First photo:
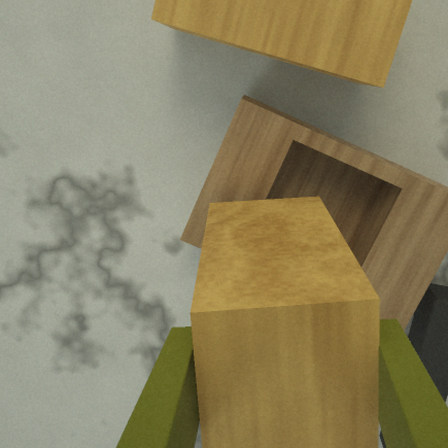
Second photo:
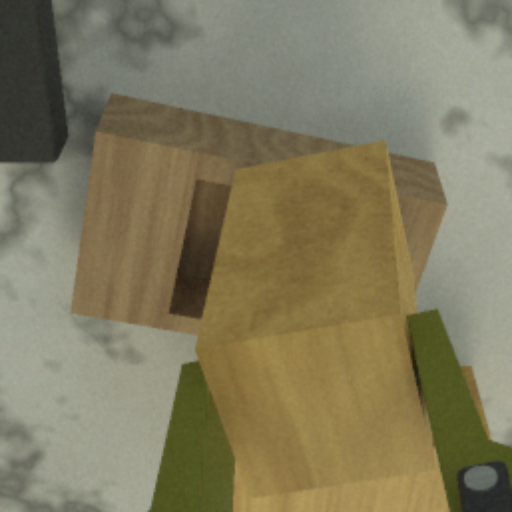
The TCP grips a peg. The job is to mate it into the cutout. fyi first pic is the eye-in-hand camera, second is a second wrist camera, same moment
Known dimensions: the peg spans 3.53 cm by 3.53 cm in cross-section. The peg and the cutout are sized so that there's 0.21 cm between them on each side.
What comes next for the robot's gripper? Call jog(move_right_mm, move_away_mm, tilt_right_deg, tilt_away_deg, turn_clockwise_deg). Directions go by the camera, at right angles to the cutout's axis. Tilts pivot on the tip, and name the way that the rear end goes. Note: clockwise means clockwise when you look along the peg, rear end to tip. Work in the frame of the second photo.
jog(-16.2, 13.4, 3, 1, 27)
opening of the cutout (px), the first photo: (322,217)
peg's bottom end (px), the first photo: (267,250)
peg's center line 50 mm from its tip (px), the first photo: (280,334)
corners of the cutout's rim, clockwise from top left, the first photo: (293,139), (402,188), (349,290), (243,246)
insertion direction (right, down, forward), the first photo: [-0.01, -0.20, 0.98]
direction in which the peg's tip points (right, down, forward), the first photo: [-0.07, -0.23, 0.97]
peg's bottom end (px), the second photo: (326,221)
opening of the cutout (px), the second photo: (260,264)
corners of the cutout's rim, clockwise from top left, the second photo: (196,178), (358,211), (318,340), (168,313)
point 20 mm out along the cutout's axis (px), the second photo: (259,311)
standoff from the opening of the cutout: 2.8 mm
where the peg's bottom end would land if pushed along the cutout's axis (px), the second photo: (326,215)
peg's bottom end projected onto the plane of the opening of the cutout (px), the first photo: (267,247)
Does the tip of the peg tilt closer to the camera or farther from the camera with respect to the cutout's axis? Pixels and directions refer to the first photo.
closer
